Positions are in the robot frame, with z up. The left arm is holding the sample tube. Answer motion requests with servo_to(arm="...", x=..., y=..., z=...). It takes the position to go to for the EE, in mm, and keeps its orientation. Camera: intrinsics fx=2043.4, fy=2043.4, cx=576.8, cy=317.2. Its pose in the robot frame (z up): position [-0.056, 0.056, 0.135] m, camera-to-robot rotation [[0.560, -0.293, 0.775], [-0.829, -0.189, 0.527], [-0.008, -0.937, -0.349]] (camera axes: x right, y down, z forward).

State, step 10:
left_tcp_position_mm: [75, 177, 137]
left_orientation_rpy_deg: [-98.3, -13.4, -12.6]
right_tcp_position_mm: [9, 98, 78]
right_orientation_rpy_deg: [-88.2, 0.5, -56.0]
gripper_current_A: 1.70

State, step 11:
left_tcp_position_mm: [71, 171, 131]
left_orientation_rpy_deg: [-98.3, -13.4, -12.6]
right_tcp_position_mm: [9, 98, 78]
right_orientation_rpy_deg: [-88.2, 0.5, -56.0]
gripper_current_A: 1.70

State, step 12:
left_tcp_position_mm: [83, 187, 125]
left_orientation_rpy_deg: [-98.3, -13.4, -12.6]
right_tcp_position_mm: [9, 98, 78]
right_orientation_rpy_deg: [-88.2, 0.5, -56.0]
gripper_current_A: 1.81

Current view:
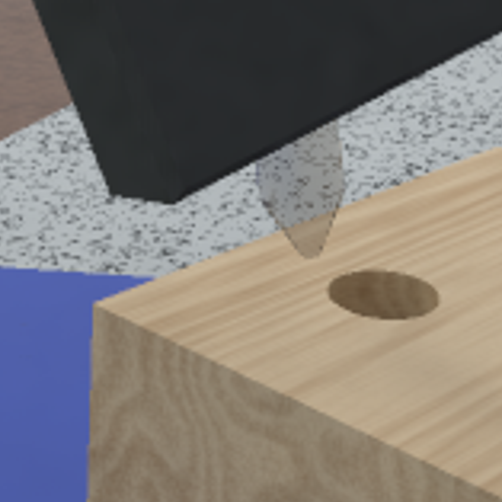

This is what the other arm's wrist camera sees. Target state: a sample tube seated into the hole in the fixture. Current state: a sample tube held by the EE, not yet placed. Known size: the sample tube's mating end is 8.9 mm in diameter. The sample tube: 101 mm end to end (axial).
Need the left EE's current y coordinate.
187

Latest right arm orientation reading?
[-88.2, 0.5, -56.0]

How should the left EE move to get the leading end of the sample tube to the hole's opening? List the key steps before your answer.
Now at [83, 187, 125]
Move by [13, 1, -9]
x: 83 + 13 = 96
y: 187 + 1 = 188
z: 125 - 9 = 116
So: servo_to(arm="left", x=96, y=188, z=116)
